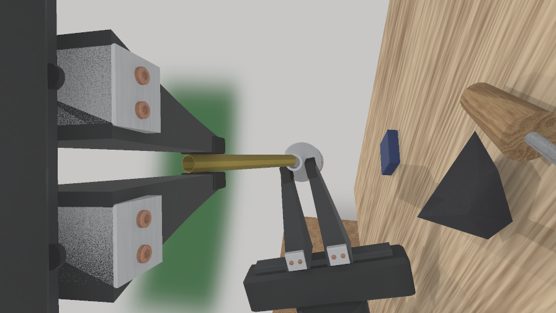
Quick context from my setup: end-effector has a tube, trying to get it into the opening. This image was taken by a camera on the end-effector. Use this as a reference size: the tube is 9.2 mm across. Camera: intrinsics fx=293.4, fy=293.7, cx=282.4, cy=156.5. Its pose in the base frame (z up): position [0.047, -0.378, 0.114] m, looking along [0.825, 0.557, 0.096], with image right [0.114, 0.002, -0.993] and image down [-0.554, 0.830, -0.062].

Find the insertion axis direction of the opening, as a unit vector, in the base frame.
[0.83, 0.56, -0.07]
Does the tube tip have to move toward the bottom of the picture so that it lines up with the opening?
Yes
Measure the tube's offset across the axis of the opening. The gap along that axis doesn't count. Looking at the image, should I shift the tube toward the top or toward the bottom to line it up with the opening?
Shift it toward the bottom of the image.
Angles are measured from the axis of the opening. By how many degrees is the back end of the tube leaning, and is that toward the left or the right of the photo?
20°, toward the left.
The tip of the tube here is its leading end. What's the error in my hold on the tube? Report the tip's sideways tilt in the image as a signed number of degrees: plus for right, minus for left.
20°
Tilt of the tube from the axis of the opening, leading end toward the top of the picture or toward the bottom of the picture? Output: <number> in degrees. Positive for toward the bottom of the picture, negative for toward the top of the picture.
-1
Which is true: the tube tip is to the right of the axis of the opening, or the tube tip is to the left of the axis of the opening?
Left
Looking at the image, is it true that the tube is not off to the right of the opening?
Yes
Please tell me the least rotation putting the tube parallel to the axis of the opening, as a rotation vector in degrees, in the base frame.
[12, -17, 2]
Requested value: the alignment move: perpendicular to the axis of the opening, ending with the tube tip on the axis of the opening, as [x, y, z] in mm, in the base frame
[-1.0, 1.2, -1.5]
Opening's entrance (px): (293, 162)
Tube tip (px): (291, 160)
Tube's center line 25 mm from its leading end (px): (275, 160)
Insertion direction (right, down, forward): [0.17, 0.01, 0.99]
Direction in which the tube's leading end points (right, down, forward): [0.50, 0.00, 0.87]
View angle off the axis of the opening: 7°
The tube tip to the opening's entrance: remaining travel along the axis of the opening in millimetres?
Hard to tell when looking along the axis: about 0 to 14 mm. A look from the side would help.
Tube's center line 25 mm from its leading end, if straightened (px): (286, 160)
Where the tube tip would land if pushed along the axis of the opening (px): (292, 160)
